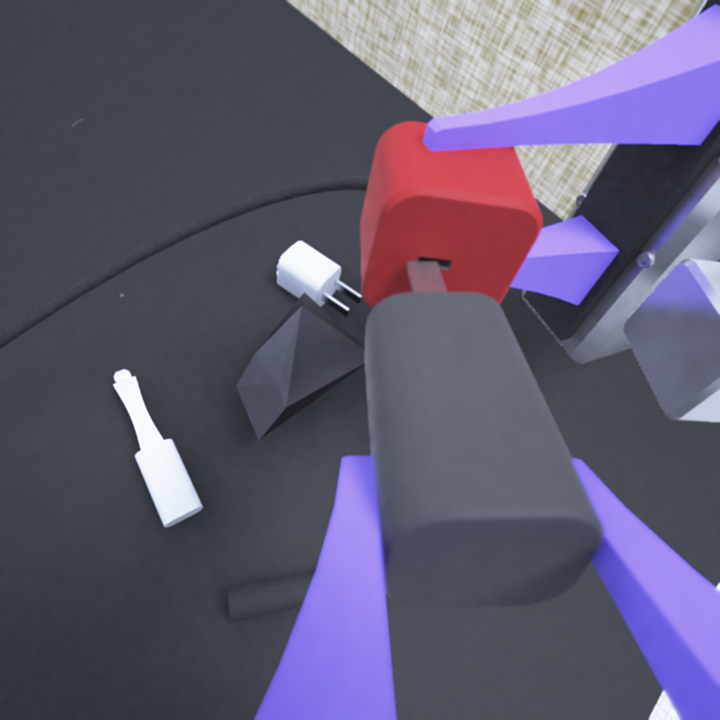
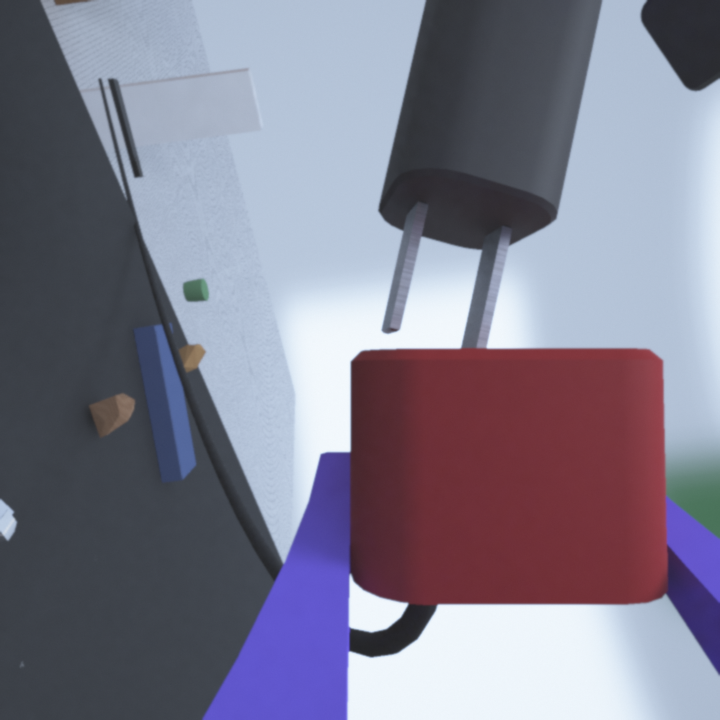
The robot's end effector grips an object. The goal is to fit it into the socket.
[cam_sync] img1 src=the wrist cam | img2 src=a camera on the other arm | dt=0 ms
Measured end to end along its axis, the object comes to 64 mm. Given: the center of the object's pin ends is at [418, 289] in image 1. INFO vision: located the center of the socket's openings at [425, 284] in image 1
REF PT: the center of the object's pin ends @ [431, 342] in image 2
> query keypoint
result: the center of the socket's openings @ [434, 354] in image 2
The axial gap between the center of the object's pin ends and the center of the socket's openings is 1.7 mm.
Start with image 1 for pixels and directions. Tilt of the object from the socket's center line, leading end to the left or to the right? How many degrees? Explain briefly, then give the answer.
Leading end at [418, 289]
50 mm back along its center line: [465, 475]
If it were straight, that would be at [447, 511]
The difference has a component of 21.9 px to the right
At about 6.75 px/mm, that's 21.9 / 6.75 = 3.2 mm
Its rear end leans asin(3.2 / 50) = 4° that way, so its leading end points to the left
=> left, 4 deg
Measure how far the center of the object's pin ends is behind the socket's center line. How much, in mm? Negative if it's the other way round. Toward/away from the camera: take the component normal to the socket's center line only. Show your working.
Image 1: leading end at [418, 289], socket at [425, 284]
Image 2: leading end at [431, 342], socket at [434, 354]
Let g be the gap along the axis, d the offset away from image 1's camera, and s the offset to the right in image 1
s ≈ -1.6 mm
In image 1 it looks 0.8 mm out along the axis: 0.7 g + 0.71 d + 0.01 s = 0.8
In image 2 it looks 1.6 mm out along the axis: 1.0 g + 0.02 d + 0.03 s = 1.6
Solving: g = 1.7 mm, d = -0.5 mm
=> -0.5
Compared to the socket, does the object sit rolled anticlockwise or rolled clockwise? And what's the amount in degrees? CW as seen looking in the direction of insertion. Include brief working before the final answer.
Across its leading end, its midline runs from [404, 289] to [433, 289]
Matched to the socket, that would run from [405, 287] to [432, 291]
So it's rolled about 9° anticlockwise
=> anticlockwise, 9 deg
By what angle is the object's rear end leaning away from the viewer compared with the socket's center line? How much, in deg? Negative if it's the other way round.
-12
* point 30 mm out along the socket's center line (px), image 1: [441, 397]
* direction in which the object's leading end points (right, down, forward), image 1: [-0.03, -0.63, 0.77]
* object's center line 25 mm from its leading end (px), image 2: [467, 178]
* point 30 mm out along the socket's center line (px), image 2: [433, 145]
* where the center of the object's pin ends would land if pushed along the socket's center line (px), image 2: [431, 354]
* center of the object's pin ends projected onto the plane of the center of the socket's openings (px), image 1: [418, 284]
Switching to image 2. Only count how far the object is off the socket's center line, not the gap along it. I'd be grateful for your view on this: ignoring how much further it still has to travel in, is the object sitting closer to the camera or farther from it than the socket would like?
farther
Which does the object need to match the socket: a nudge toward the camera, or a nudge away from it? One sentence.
It needs a nudge toward the camera.
